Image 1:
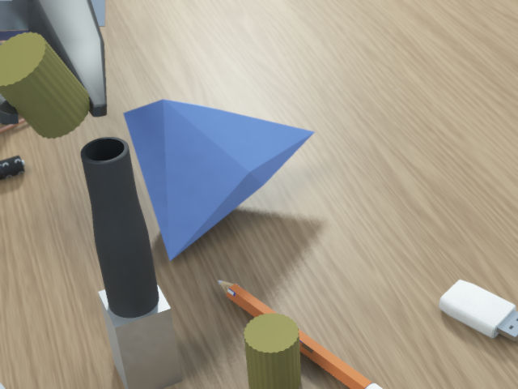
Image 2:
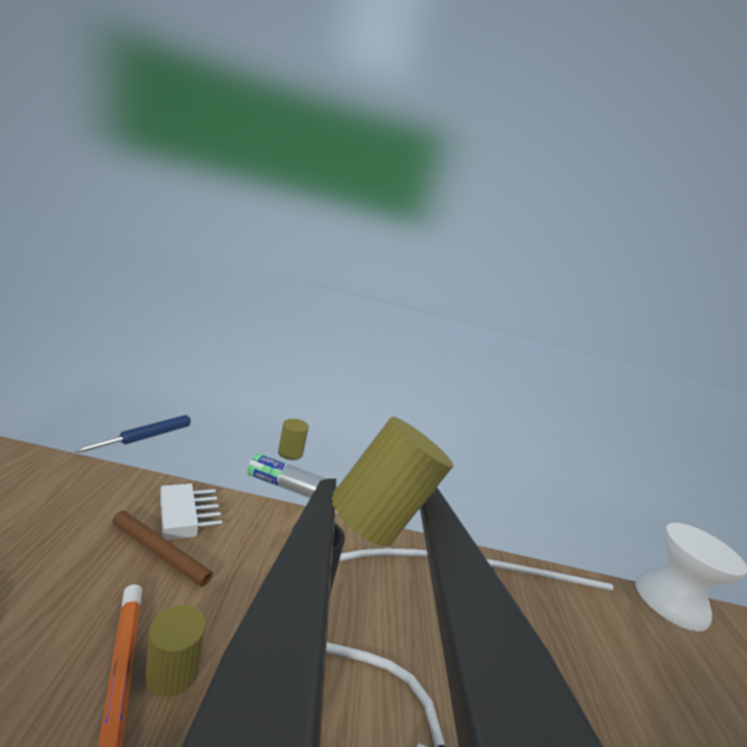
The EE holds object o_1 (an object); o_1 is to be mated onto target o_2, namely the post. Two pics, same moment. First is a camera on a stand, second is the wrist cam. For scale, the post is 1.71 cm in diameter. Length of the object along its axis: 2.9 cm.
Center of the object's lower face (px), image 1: [62, 112]
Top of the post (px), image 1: [104, 149]
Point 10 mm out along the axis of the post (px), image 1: [99, 125]
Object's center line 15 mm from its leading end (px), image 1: [38, 85]
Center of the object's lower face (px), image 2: [362, 517]
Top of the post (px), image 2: [318, 533]
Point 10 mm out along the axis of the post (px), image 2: [325, 508]
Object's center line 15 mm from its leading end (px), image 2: [393, 477]
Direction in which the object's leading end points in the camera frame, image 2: [-0.59, 0.80, 0.12]
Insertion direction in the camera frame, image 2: [-0.24, 0.91, 0.34]
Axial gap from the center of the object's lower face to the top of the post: 1.47 cm
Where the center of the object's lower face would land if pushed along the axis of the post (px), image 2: [351, 555]
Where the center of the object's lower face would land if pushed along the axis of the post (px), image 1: [70, 147]
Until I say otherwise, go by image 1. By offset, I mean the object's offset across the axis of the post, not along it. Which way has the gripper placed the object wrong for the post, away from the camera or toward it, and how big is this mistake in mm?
Away from the camera, 5.4 mm.
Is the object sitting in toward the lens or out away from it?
out
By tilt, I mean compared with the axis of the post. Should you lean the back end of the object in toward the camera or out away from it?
away
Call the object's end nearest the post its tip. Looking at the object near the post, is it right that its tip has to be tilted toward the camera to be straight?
Yes
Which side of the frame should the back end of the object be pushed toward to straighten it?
Right
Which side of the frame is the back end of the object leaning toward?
Left
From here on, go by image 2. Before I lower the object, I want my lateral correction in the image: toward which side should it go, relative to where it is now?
The left.
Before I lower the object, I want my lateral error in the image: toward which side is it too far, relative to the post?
The right.
